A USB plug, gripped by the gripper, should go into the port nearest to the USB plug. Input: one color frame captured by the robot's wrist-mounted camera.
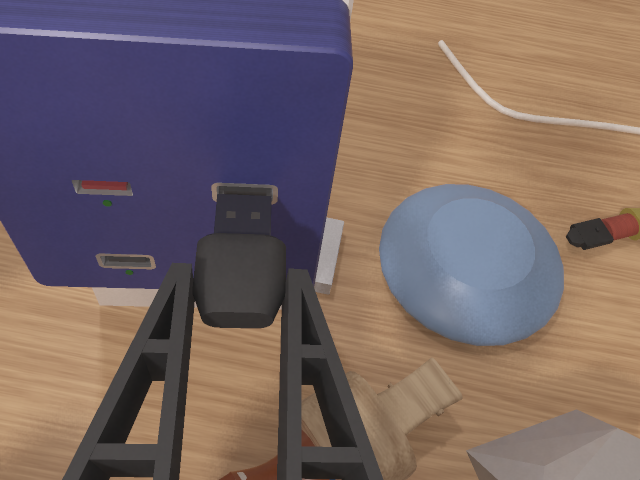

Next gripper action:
It's lined up and straight, so guide it straight in.
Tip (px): (244, 200)
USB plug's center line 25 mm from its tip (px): (238, 299)
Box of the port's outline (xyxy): [216, 185, 273, 201]
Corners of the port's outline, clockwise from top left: (216, 185), (273, 187), (272, 201), (217, 199)
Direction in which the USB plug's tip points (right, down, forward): [-0.02, -0.84, 0.55]
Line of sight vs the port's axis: 52.6°
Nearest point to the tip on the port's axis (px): (244, 200)
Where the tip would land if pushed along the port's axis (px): (245, 193)
